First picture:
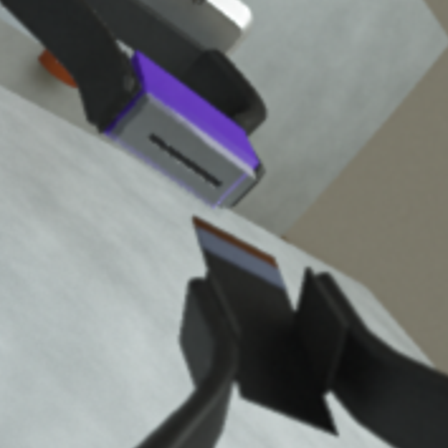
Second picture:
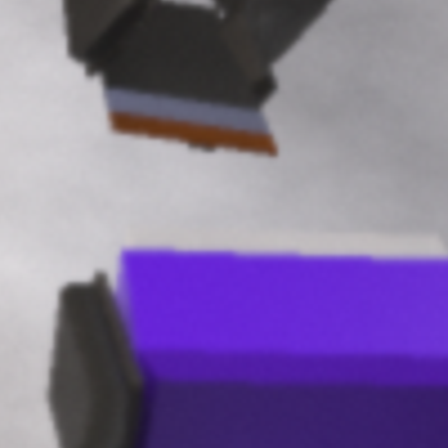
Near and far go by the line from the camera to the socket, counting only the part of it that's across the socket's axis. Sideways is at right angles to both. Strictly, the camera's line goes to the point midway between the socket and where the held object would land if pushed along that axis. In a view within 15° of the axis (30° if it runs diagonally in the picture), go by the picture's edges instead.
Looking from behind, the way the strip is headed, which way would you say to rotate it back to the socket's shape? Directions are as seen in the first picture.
Clockwise.
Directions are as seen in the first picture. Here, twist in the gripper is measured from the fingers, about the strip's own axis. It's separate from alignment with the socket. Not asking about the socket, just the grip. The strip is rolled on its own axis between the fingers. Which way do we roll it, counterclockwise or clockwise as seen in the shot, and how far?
Counterclockwise, 28°
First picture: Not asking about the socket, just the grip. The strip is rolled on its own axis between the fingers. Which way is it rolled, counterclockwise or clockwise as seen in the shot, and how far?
Clockwise, 28°
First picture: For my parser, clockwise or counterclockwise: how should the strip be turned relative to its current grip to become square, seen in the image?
counterclockwise
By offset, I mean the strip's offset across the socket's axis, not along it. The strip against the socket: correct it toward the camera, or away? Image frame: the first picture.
toward the camera
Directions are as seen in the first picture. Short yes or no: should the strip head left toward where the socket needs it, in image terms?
Yes
